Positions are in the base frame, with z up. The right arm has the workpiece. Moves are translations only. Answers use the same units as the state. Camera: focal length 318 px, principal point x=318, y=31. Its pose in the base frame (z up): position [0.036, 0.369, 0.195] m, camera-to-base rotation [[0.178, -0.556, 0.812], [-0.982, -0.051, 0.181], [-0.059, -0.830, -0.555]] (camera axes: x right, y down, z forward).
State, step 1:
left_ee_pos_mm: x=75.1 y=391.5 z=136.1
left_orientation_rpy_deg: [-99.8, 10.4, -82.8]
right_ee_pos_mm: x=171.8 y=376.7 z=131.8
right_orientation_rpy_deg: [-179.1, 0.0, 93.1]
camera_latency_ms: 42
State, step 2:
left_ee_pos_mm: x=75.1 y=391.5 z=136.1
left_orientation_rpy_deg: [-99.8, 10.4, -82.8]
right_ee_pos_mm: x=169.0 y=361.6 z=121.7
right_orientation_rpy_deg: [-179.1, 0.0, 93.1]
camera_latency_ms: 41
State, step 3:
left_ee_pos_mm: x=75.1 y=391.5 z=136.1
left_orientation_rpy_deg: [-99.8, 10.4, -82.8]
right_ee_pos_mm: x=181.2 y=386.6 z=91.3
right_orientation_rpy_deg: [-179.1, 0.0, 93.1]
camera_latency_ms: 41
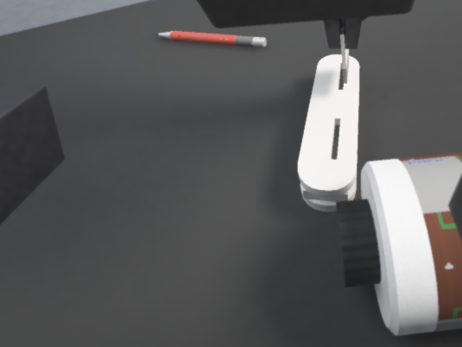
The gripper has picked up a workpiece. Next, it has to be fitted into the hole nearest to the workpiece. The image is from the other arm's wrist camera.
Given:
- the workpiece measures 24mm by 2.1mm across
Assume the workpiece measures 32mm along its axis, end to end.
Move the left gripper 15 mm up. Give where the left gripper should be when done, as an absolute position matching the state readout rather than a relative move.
x=75.1 y=391.5 z=151.1

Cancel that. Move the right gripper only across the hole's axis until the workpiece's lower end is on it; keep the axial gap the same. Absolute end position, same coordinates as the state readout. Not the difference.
x=186.5 y=390.3 z=91.3

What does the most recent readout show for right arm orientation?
[-179.1, 0.0, 93.1]
